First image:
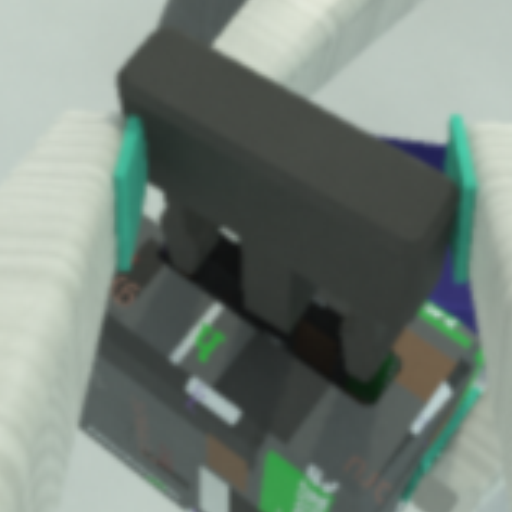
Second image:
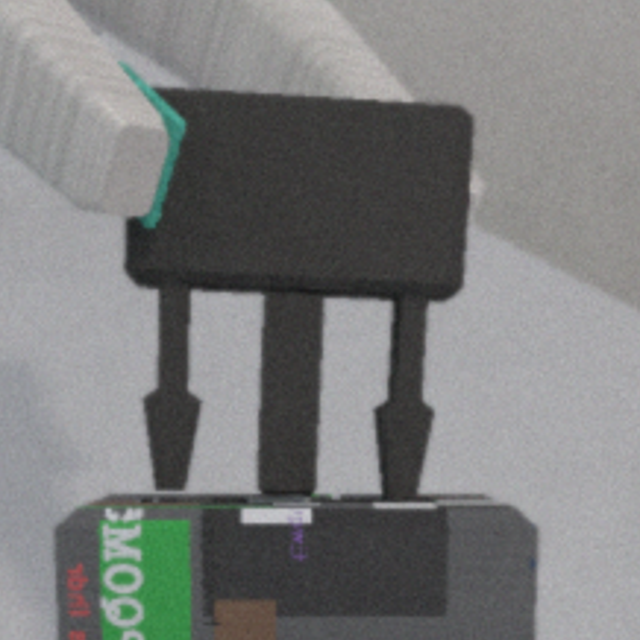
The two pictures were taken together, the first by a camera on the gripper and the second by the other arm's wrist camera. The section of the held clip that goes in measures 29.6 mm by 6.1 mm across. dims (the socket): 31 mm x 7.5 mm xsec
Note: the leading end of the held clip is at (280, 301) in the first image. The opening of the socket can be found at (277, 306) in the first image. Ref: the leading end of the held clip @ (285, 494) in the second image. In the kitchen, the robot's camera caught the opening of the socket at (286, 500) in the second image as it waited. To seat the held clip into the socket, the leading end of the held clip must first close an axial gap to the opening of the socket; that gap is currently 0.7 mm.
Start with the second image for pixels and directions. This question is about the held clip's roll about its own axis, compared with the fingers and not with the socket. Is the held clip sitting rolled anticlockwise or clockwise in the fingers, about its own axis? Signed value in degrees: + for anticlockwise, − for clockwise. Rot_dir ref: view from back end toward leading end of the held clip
-31

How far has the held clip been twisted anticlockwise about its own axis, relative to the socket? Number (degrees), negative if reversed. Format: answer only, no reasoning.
3

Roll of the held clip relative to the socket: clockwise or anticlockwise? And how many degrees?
3° anticlockwise

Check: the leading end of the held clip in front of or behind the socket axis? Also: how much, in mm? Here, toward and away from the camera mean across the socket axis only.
0.5 mm in front

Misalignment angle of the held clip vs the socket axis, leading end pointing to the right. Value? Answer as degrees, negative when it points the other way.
-2
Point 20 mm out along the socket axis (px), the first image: (286, 230)
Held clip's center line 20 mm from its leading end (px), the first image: (282, 221)
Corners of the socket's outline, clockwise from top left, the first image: (191, 209), (408, 360), (370, 412), (151, 254)
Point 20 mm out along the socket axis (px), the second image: (286, 302)
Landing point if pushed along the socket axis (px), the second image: (285, 501)
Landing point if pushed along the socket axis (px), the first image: (280, 303)

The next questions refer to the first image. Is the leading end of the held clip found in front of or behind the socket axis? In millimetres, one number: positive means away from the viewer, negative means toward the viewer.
0.4
